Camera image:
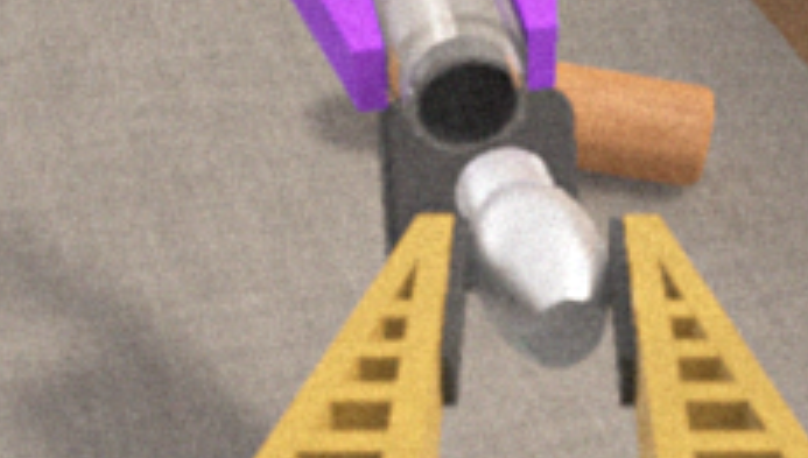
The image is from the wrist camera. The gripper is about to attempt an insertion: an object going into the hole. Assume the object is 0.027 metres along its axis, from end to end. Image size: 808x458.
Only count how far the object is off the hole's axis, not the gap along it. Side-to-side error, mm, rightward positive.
0.8 mm
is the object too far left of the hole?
no
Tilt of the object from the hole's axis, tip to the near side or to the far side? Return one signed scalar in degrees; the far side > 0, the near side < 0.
1
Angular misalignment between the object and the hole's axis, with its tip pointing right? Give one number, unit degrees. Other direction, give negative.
-4
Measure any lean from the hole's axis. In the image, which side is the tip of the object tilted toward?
Left
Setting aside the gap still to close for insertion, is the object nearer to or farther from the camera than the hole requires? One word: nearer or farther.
farther
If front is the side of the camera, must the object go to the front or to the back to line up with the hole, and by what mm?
To the front, 3.4 mm.
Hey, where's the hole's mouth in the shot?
[468, 104]
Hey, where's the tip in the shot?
[500, 184]
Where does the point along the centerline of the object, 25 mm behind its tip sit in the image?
[561, 321]
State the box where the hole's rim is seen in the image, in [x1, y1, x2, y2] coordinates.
[417, 61, 518, 145]
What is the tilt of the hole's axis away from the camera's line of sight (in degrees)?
38°
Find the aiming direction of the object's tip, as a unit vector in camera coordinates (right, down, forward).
[-0.28, -0.64, 0.72]
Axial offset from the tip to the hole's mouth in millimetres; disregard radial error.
12.3 mm
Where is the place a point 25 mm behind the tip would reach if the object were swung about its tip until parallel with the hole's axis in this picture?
[545, 329]
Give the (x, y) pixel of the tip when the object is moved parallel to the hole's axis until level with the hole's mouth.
[480, 123]
